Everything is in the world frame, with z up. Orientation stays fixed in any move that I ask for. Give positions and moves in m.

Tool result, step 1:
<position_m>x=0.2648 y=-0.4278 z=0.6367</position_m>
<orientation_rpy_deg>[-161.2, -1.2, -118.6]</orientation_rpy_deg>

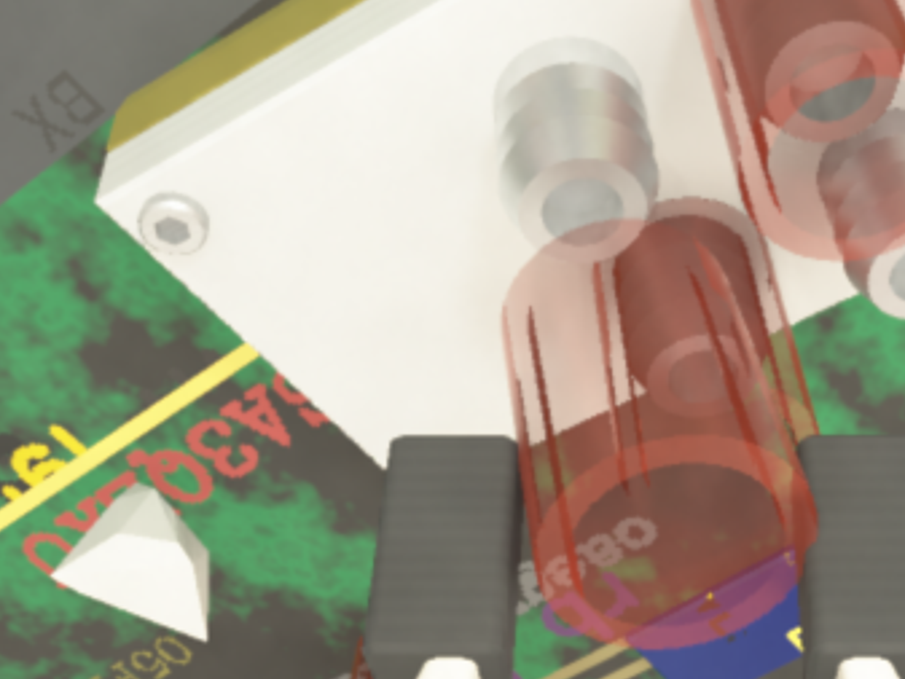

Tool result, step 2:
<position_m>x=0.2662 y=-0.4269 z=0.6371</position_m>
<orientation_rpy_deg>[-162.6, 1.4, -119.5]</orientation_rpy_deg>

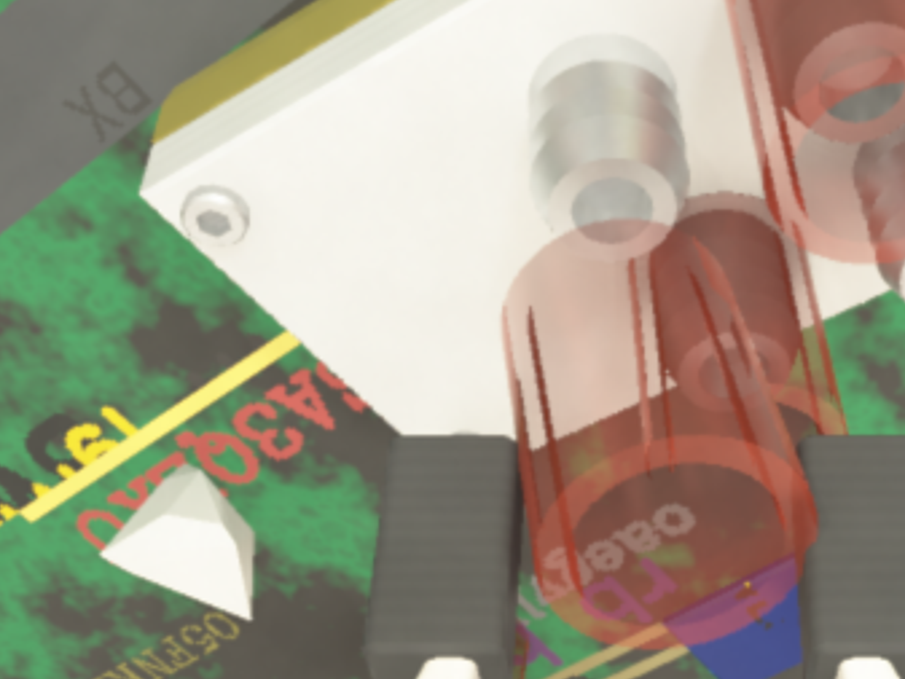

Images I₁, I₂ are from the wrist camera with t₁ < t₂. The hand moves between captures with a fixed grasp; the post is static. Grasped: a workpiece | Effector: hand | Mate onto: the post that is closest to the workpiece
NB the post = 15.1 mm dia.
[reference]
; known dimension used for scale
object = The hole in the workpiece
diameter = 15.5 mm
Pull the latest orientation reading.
[-162.6, 1.4, -119.5]

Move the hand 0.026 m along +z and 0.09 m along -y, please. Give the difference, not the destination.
x=0.0000 y=-0.0900 z=0.0260

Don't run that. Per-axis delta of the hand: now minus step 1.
x=0.0014 y=0.0009 z=0.0004
